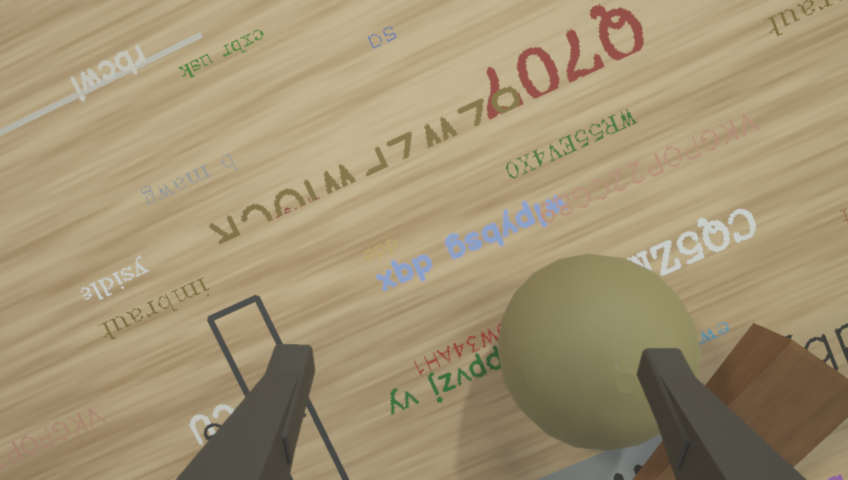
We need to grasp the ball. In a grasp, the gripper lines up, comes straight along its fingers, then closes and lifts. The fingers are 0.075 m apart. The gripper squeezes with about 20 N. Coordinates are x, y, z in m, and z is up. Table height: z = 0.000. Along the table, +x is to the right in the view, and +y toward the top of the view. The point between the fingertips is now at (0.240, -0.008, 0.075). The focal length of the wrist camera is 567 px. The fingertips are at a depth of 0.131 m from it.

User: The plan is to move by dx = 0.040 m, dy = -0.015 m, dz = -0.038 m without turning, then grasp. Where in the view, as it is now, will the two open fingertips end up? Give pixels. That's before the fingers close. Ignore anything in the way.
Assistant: (473, 367) and (724, 369)

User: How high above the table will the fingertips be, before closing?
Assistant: 0.037 m

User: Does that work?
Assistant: Yes.
